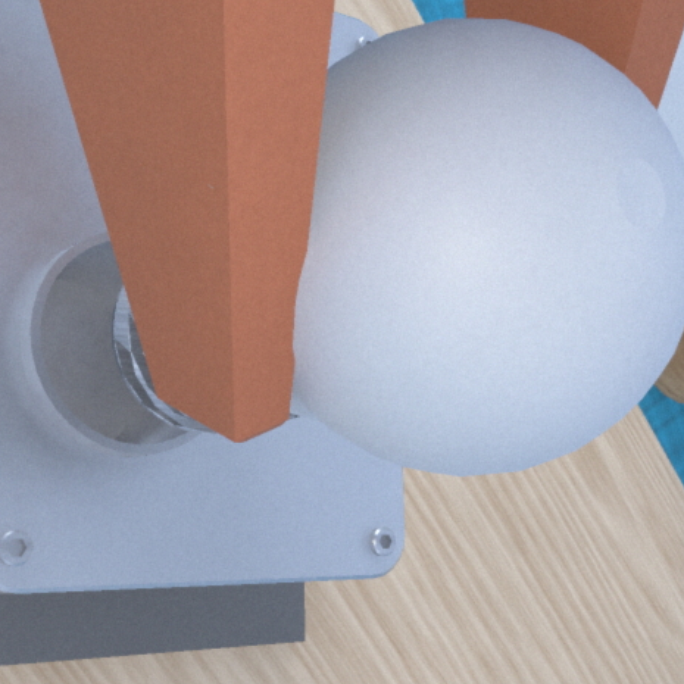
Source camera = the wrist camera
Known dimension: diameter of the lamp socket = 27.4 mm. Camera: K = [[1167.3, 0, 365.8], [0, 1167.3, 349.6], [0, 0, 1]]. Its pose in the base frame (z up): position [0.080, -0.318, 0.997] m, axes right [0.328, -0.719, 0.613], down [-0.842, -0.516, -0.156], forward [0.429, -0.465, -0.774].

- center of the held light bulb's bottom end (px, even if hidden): (197, 338)
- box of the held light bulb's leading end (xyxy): [114, 251, 272, 427]
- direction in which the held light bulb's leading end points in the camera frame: [-0.60, 0.15, 0.79]
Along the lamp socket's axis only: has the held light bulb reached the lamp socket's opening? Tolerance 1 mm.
no
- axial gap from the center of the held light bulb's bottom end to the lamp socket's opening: 4.7 mm
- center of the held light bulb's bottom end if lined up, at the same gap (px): (156, 334)
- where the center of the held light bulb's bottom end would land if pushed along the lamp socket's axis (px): (179, 344)
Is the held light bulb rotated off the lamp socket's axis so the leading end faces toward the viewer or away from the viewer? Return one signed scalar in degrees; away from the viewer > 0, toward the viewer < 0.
+1
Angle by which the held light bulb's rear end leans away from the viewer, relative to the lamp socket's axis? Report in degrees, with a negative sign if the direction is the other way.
-1
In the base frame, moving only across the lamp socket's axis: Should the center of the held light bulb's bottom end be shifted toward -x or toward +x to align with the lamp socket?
-x
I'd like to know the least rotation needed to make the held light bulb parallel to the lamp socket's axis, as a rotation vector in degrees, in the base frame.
[1, 1, 0]
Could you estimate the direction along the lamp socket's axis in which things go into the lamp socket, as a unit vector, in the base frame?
[0.00, 0.00, -1.00]
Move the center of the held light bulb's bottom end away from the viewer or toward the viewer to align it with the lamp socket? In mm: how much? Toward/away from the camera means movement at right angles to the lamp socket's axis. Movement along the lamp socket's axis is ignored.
toward, 5.5 mm
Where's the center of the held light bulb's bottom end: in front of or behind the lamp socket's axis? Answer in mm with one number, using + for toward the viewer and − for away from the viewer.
-5.5
